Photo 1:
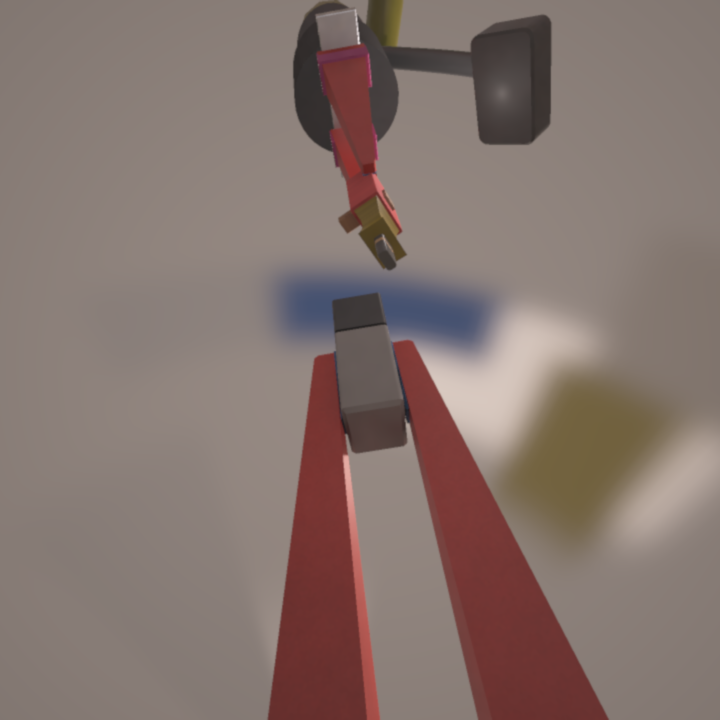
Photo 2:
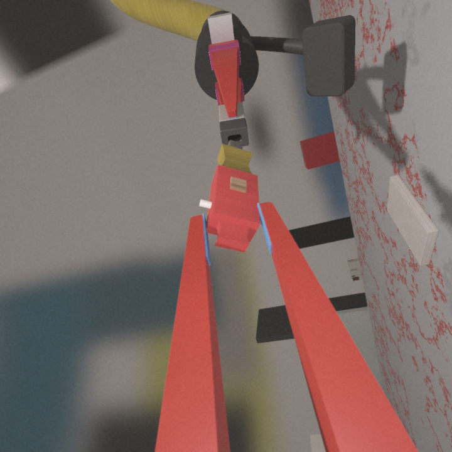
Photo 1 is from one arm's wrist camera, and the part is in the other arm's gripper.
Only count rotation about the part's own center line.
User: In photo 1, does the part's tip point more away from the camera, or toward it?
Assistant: toward

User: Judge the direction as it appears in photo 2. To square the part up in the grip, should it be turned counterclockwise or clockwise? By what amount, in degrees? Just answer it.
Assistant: 25.4 degrees counterclockwise

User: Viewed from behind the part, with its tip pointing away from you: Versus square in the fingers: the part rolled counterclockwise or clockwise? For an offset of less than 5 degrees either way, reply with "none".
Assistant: clockwise

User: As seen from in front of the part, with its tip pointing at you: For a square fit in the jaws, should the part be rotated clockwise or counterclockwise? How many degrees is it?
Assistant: 25.4 degrees clockwise
